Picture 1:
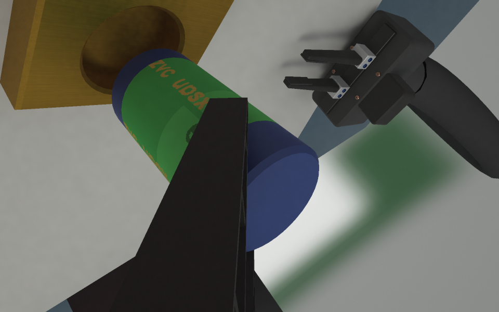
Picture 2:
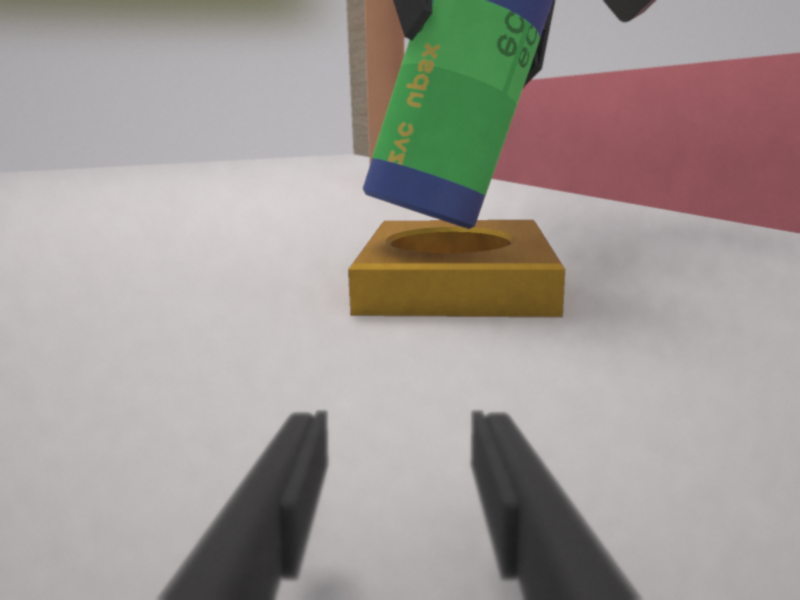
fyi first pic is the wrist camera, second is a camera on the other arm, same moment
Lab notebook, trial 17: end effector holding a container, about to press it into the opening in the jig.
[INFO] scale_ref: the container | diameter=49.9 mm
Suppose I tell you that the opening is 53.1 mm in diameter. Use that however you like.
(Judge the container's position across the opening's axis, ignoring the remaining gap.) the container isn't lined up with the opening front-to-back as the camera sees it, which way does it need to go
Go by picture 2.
back, away from the camera
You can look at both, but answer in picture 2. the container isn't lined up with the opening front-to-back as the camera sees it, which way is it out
forward, toward the camera
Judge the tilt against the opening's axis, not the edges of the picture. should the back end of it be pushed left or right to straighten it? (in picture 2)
left
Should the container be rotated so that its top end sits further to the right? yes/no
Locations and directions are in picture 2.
no
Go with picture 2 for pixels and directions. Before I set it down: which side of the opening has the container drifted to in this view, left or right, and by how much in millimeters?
Left, 14 millimeters
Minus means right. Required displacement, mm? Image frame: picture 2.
-14 mm
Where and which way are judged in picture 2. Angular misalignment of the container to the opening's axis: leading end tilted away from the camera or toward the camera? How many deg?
10° toward
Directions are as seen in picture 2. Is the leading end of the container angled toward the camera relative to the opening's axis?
Yes
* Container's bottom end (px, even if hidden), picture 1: (156, 91)
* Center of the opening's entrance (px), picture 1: (136, 54)
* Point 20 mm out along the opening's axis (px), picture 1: (156, 81)
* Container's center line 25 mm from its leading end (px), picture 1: (178, 112)
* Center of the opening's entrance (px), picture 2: (450, 238)
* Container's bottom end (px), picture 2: (417, 212)
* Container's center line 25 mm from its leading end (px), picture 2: (436, 154)
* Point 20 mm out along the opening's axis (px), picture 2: (449, 193)
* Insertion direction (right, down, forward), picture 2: [0.03, 0.96, 0.29]
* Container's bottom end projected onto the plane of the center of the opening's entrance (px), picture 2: (417, 243)
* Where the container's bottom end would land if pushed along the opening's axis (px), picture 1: (144, 74)
